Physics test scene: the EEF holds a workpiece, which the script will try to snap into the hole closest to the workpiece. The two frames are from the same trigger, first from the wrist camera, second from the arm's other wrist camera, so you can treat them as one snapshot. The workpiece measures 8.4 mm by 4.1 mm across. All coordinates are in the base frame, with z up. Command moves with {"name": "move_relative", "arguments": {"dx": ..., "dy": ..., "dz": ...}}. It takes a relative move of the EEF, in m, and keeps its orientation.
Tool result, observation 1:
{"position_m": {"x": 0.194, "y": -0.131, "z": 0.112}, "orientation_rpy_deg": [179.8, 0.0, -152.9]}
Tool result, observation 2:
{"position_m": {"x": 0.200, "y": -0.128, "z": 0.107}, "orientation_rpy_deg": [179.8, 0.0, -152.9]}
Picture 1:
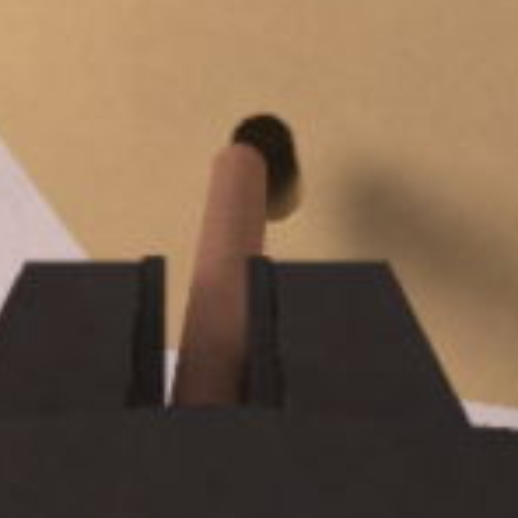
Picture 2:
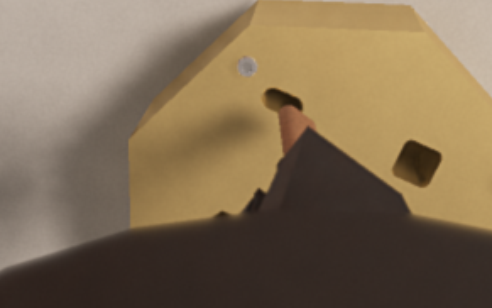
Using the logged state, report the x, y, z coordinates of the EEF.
{"x": 0.200, "y": -0.128, "z": 0.107}

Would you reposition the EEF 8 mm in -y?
{"name": "move_relative", "arguments": {"dx": 0.000, "dy": -0.008, "dz": 0.000}}

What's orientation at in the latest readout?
[179.8, 0.0, -152.9]
